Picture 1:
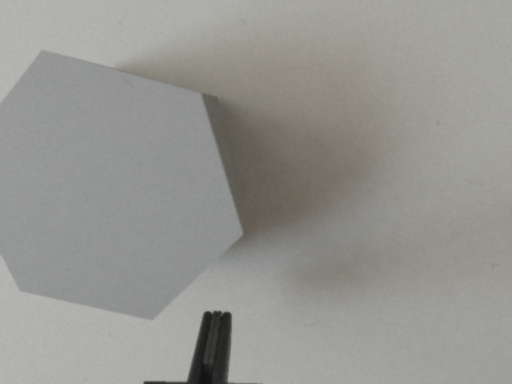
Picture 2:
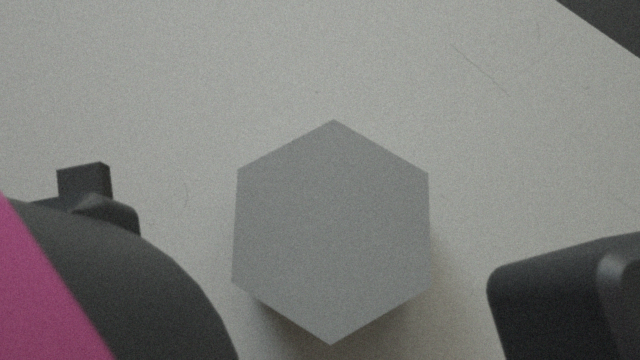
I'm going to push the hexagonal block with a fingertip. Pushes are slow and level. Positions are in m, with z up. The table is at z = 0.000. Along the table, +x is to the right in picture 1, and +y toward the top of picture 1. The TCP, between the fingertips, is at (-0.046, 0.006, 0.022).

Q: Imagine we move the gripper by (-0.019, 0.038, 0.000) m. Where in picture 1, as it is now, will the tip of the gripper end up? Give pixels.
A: (161, 236)

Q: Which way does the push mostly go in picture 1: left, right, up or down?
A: up

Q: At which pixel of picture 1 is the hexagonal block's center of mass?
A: (129, 183)

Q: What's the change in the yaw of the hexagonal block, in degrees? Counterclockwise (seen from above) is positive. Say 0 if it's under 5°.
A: 0

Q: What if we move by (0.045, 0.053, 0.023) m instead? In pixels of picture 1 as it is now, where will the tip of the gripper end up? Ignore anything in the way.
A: (360, 219)

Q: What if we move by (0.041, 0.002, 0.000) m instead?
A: (321, 323)

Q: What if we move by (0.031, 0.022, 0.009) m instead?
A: (302, 290)
